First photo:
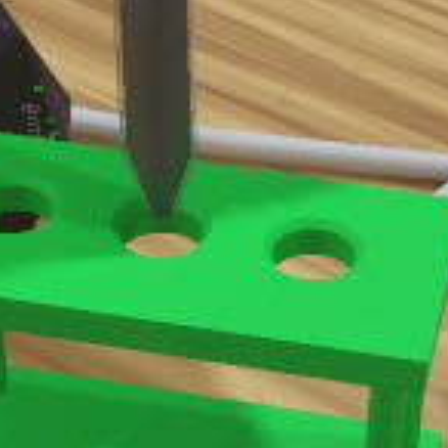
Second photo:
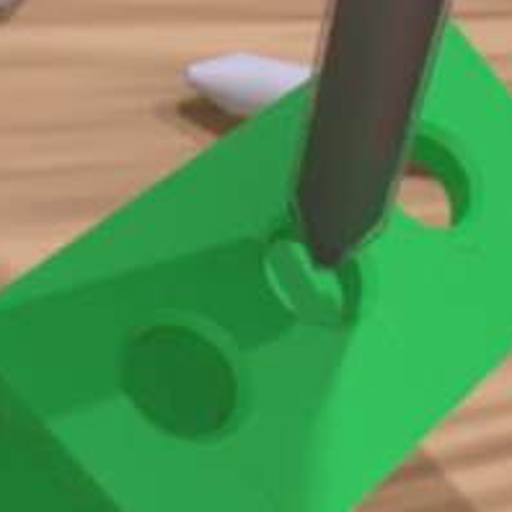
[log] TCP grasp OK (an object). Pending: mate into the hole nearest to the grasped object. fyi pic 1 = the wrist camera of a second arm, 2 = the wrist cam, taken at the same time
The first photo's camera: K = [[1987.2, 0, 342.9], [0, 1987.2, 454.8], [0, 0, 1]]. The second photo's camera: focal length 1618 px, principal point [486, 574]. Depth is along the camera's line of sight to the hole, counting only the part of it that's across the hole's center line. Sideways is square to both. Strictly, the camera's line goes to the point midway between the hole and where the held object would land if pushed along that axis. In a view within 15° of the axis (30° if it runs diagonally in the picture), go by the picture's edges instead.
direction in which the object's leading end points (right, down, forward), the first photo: [0.01, 0.93, 0.38]
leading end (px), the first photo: [162, 222]
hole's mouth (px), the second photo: [319, 267]
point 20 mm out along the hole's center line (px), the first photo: [158, 102]
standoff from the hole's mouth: 0.6 mm
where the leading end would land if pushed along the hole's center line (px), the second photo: [321, 267]
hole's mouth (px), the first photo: [161, 225]
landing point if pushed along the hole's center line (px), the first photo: [162, 225]
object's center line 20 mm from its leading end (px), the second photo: [357, 131]
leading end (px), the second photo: [324, 264]

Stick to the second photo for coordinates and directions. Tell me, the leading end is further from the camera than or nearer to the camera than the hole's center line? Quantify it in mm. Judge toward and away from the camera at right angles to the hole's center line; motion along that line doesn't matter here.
0.2 mm further

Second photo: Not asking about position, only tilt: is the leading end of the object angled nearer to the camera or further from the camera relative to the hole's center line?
further

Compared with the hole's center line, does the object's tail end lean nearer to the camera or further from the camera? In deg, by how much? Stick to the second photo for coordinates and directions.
6° nearer
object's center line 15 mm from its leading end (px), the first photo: [158, 114]

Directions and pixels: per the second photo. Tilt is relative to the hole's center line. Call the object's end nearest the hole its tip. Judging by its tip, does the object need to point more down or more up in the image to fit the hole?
up

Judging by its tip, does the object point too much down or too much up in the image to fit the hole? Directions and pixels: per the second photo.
down
